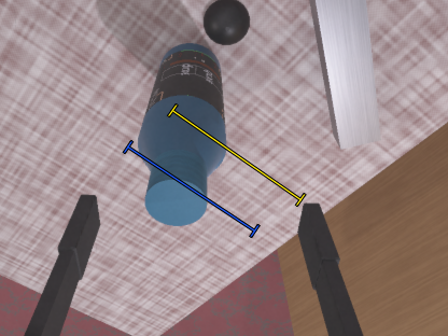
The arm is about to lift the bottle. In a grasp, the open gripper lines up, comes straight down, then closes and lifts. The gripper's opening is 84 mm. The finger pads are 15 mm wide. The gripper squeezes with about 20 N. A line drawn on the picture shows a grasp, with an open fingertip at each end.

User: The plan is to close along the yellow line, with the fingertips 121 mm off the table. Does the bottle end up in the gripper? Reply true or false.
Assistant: false
